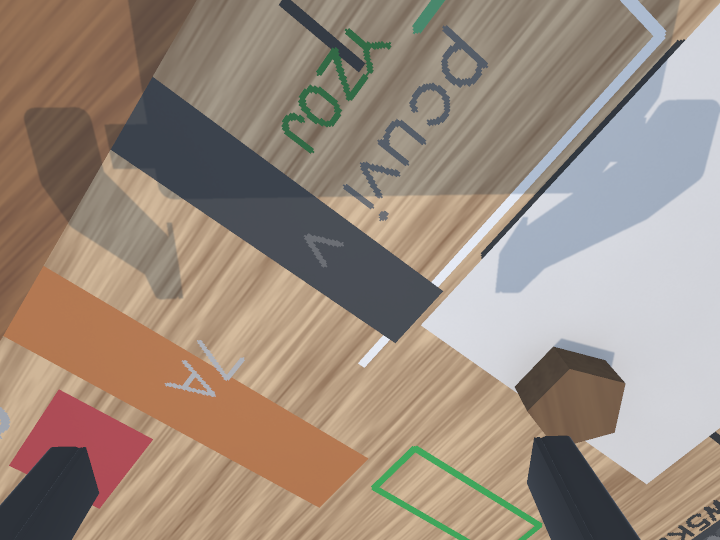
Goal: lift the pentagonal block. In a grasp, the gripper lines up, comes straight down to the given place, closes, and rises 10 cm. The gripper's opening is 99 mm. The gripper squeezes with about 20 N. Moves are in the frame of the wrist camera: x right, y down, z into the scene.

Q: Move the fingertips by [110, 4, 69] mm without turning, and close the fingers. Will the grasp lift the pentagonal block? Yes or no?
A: Yes

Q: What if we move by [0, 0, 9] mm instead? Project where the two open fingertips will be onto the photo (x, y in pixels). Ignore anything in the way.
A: [113, 455] and [517, 446]

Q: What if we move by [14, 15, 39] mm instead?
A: [208, 466] and [531, 459]

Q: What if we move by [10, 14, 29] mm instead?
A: [185, 477] and [530, 469]

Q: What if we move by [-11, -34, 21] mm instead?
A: [95, 311] and [462, 304]

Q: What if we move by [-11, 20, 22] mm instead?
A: [98, 509] and [461, 500]
